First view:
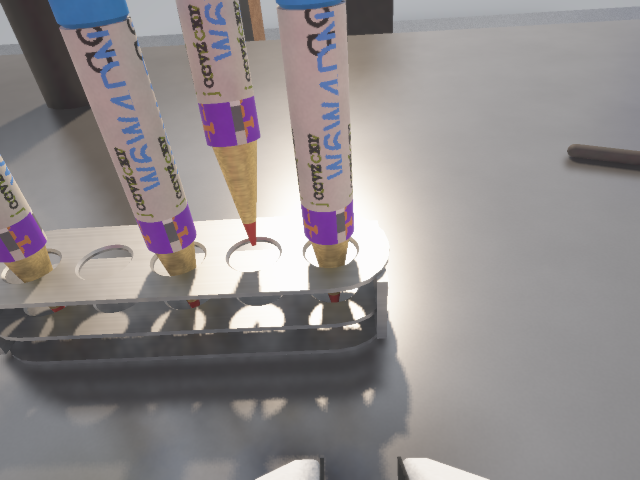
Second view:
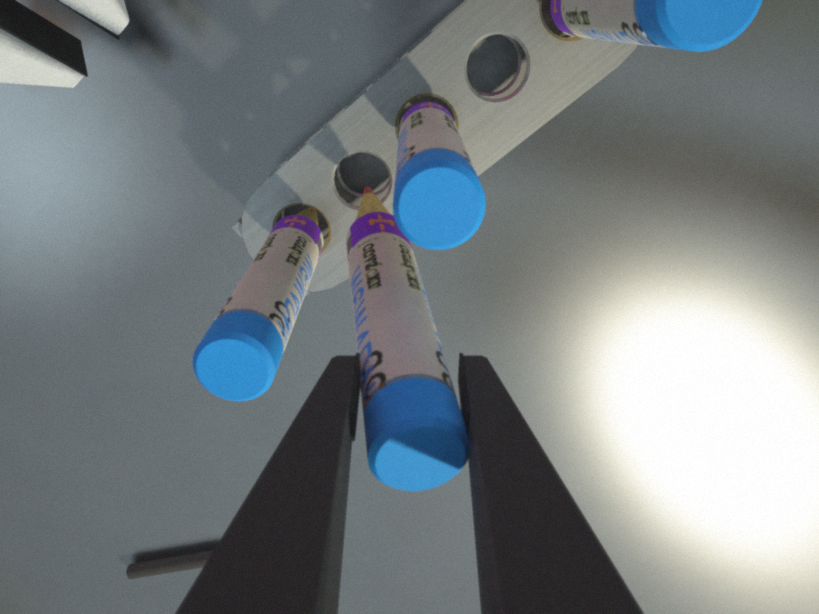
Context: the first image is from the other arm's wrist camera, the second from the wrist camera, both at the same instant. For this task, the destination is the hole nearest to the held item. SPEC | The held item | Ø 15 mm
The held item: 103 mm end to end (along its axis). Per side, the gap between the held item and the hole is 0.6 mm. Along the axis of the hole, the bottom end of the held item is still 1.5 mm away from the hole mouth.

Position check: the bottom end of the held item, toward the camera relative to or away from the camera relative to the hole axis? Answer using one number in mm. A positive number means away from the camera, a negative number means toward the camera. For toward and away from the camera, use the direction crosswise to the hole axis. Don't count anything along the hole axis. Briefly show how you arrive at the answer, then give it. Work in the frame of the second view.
The second view: leading end at (367, 189), hole at (361, 181)
The first view: leading end at (253, 244), hole at (253, 253)
Let g be the gap along the axis, d the offset away from the second view's camera, and s the offset to the right in the second view
s ≈ 2.1 mm
In the second view it looks 1.6 mm out along the axis: 0.26 g + 0.97 d - 0.02 s = 1.6
In the first view it looks 2.6 mm out along the axis: 0.8 g + 0.2 d + 0.57 s = 2.6
Solving: g = 1.4 mm, d = 1.3 mm
=> +1.3
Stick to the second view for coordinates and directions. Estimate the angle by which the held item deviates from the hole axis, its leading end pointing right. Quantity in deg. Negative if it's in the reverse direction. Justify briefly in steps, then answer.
Leading end at (367, 189)
50 mm back along its center line: (384, 275)
If it were straight, that would be at (352, 251)
The difference has a component of 37.8 px right
At about 4.7 px/mm, that's 37.8 / 4.7 = 8.0 mm
Its tail end leans asin(8.0 / 50) = 9° that way, so its leading end points left
=> -9
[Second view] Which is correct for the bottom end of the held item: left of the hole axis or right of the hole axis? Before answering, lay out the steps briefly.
Leading end at (367, 189), hole at (361, 181)
Gap along the axis ≈ 1.5 mm
Pushed straight in, it lands at (367, 187)
Its miss has a component of 7.3 px right
Scale that way ≈ 3.51 px/mm
Offset = 7.3 / 3.51 = 2.1 mm
=> right
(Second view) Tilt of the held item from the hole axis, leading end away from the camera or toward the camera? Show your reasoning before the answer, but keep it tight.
Leading end at (367, 189)
50 mm back along its center line: (384, 275)
If it were straight, that would be at (352, 251)
The difference has a component of 16.7 px away from the camera
At about 4.35 px/mm, that's 16.7 / 4.35 = 3.8 mm
Its tail end leans asin(3.8 / 50) = 4° that way, so its leading end points toward the camera
=> toward
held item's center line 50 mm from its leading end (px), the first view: (221, 75)
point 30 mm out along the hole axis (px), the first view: (235, 166)
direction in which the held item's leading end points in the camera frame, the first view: [0.10, 0.89, 0.44]
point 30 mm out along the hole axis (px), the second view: (352, 212)
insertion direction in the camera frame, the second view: [0.00, -0.44, 0.90]
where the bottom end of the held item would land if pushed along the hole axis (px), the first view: (254, 248)
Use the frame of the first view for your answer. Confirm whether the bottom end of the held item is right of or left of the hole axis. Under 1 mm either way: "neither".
neither
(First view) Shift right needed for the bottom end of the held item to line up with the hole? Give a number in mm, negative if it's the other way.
-0.6
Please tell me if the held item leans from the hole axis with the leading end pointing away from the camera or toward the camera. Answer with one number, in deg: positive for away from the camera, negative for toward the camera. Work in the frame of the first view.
-10
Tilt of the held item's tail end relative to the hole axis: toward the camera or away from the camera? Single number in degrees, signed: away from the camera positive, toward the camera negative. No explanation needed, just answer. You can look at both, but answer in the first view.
+10
